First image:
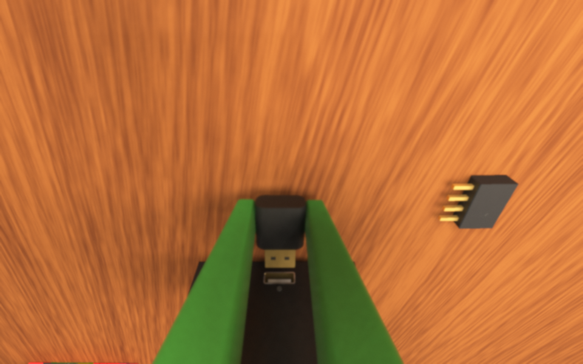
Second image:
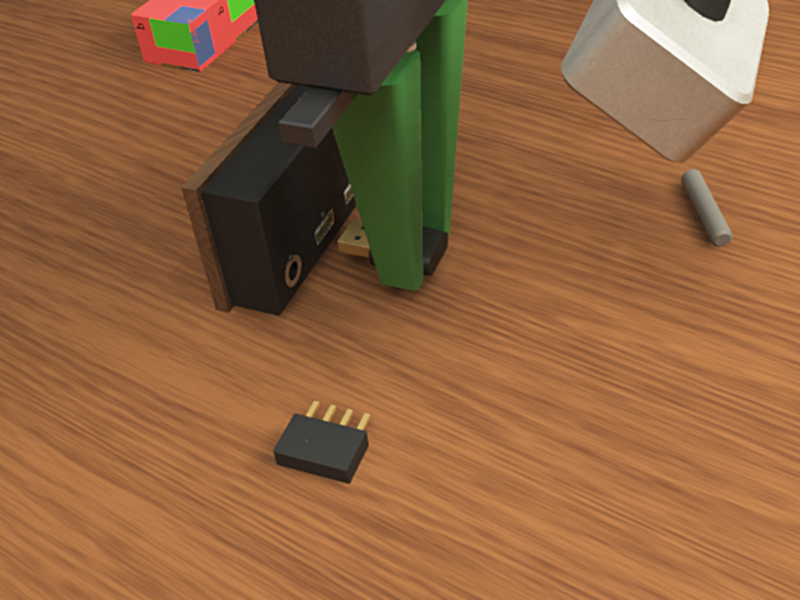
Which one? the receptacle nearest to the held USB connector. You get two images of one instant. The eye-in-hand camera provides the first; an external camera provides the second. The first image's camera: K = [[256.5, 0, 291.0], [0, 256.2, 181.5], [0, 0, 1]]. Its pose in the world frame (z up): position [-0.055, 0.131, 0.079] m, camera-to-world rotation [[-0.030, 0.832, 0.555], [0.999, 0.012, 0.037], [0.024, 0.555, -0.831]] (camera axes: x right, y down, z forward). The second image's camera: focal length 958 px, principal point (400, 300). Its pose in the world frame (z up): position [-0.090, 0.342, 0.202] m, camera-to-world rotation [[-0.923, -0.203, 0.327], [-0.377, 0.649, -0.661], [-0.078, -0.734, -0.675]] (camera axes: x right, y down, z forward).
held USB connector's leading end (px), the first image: (280, 263)
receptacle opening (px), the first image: (279, 277)
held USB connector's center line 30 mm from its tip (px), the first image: (280, 206)
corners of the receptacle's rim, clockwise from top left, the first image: (265, 273), (293, 273), (294, 282), (264, 282)
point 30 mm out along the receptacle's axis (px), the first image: (279, 225)
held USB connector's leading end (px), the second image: (345, 235)
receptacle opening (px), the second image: (324, 227)
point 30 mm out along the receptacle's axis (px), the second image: (410, 243)
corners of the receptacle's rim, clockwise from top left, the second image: (331, 210), (333, 221), (317, 244), (315, 232)
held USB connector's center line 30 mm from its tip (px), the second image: (432, 252)
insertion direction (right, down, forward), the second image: [-0.92, -0.20, 0.33]
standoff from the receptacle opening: 7 mm
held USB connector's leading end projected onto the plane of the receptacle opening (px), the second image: (325, 231)
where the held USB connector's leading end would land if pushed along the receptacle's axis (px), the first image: (280, 274)
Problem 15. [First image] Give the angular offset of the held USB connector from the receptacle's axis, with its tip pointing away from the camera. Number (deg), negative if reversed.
0
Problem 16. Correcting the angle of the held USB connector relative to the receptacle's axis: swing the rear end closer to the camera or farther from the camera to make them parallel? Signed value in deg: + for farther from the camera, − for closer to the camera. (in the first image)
0
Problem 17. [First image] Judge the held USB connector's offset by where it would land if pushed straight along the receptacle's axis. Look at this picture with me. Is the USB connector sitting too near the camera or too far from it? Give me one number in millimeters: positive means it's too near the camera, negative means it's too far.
-2 mm
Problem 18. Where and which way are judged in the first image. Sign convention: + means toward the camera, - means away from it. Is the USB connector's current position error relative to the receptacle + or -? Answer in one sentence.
The error is -.
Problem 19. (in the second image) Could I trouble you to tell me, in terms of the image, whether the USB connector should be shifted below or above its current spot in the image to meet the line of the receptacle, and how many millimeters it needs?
Above, 1 mm
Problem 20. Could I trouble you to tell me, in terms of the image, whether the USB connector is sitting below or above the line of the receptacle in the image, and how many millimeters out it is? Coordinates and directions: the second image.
Below, 1 mm
